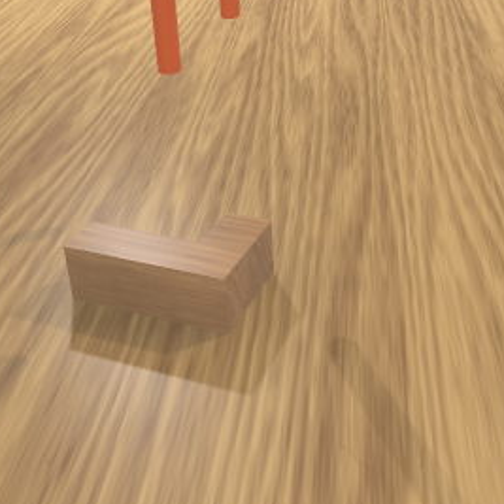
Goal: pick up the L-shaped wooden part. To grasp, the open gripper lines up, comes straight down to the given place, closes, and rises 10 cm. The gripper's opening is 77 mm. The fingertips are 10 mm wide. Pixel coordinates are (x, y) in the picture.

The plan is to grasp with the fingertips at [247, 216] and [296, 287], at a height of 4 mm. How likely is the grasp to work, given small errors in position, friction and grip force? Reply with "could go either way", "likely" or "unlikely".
unlikely
